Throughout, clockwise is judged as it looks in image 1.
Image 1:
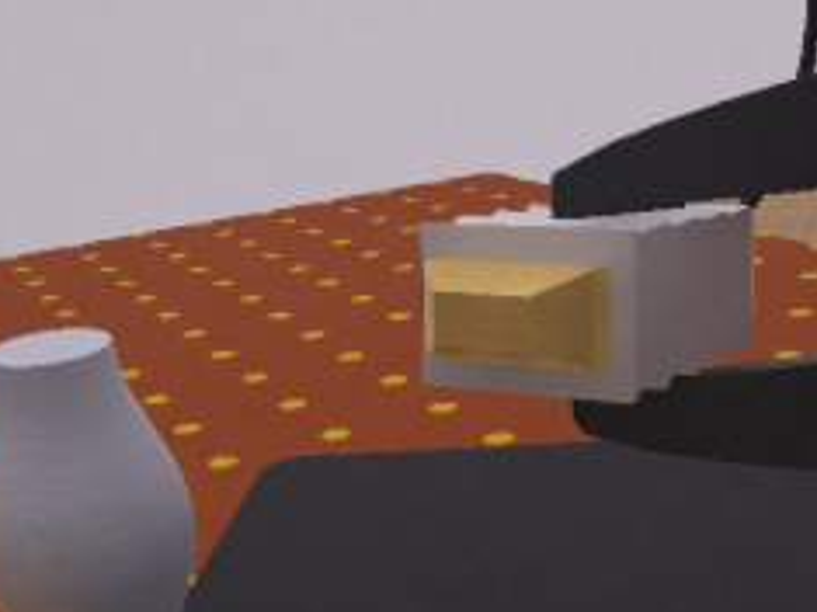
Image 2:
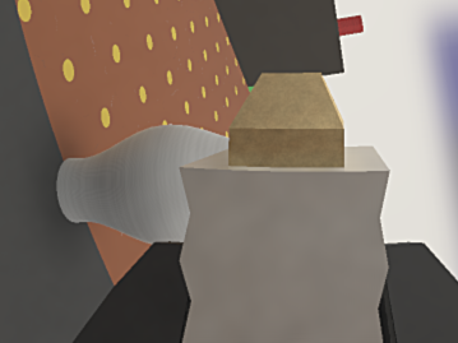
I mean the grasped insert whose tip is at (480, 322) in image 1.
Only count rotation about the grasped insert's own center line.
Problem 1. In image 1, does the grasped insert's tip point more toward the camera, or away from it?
Toward
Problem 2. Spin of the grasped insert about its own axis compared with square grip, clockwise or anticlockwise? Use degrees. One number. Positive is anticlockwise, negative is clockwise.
-5.6
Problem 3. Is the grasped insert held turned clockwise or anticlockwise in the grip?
Clockwise
